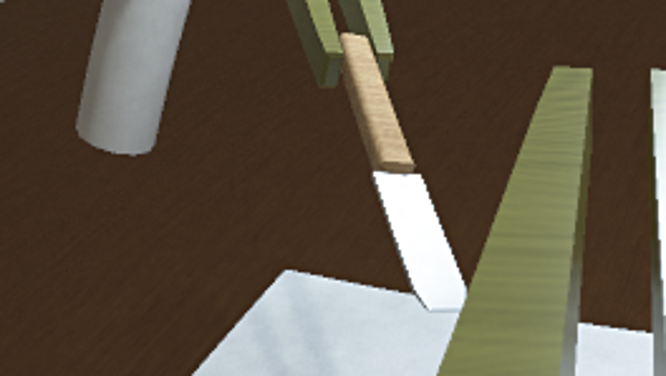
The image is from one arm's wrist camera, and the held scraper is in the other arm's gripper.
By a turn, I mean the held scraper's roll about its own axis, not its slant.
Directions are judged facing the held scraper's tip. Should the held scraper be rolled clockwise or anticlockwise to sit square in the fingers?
Anticlockwise
